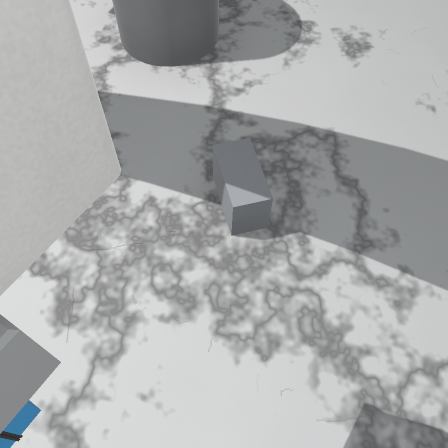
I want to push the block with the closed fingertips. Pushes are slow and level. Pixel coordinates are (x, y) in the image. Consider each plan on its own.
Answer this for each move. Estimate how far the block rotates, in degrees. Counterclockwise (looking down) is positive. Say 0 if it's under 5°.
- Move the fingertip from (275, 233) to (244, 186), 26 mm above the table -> 0
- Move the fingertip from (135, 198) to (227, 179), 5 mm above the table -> -49
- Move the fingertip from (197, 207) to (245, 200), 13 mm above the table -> 41
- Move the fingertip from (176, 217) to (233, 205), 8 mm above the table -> 36
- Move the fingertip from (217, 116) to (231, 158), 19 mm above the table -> 0
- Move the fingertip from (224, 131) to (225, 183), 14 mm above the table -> 19
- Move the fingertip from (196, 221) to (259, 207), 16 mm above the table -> 51
